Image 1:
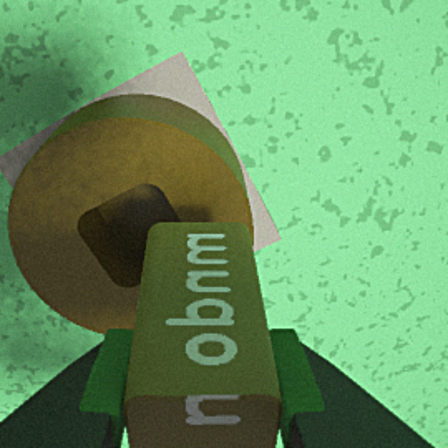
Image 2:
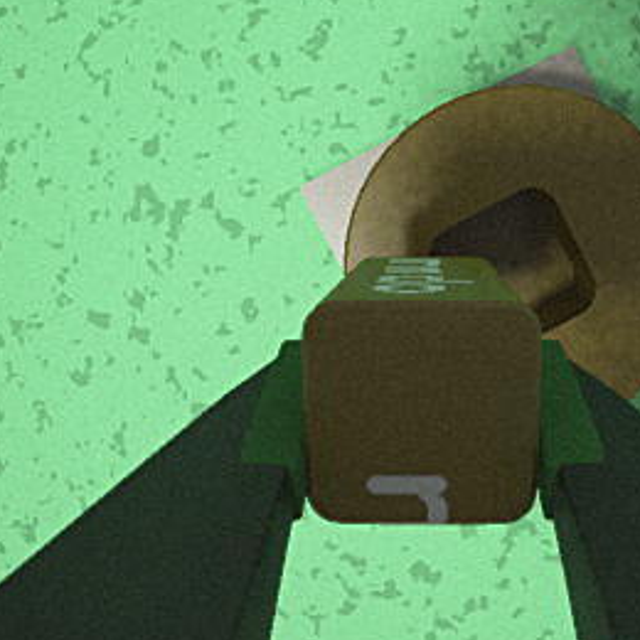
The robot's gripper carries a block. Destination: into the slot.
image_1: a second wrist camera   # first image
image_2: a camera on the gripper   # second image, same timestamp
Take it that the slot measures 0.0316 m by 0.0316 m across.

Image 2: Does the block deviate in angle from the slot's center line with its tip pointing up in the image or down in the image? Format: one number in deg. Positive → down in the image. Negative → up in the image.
1
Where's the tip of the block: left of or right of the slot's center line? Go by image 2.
left
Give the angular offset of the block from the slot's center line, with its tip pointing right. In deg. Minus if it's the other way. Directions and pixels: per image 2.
1
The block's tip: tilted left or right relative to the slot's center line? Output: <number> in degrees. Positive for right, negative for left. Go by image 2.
1
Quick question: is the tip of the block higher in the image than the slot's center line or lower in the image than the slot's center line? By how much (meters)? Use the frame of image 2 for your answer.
0.007 m lower
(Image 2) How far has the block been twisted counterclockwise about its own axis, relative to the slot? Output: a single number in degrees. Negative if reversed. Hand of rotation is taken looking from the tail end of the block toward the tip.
-28
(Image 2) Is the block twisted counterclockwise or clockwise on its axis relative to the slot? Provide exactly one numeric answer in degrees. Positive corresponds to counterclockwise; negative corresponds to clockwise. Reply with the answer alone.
-28
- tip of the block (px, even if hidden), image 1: x=199, y=264
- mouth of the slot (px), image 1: x=136, y=238
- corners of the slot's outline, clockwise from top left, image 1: x=69, y=220, x=154, y=176, x=202, y=256, x=120, y=293
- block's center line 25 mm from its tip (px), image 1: x=200, y=323
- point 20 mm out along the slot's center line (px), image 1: x=128, y=270
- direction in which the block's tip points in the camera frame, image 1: [-0.01, -0.51, 0.86]
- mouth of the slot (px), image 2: x=513, y=272
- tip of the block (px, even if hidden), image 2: x=423, y=326
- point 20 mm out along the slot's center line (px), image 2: x=526, y=285
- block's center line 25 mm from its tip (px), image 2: x=423, y=353
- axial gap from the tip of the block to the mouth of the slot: 0.028 m
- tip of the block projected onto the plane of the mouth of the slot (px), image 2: x=422, y=302
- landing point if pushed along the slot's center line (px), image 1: x=199, y=219
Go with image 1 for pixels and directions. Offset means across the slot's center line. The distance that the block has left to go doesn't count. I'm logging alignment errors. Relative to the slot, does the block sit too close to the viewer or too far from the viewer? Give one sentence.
It sits too close to the viewer.
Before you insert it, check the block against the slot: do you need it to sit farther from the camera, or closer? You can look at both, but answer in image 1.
Farther
